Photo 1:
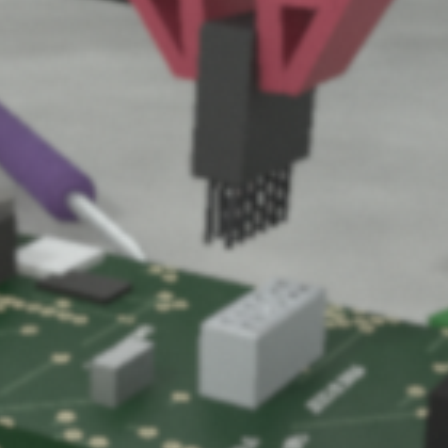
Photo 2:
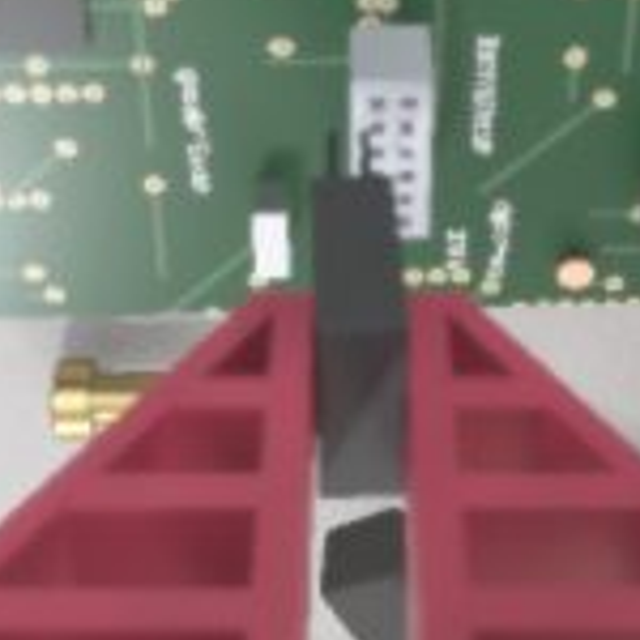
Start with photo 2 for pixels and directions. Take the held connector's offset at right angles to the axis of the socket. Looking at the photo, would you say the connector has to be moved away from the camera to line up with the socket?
Yes

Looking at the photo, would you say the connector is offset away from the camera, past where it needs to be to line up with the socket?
No

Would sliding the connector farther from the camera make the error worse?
No

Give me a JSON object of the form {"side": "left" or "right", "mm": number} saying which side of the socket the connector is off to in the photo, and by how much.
{"side": "left", "mm": 3.7}

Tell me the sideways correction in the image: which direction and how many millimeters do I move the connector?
Right, 3.7 mm

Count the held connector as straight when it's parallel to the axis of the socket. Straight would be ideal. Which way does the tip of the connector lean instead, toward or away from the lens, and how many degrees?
Away from the lens, 2°

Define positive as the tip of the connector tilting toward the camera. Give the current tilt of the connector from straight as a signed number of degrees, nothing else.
-2
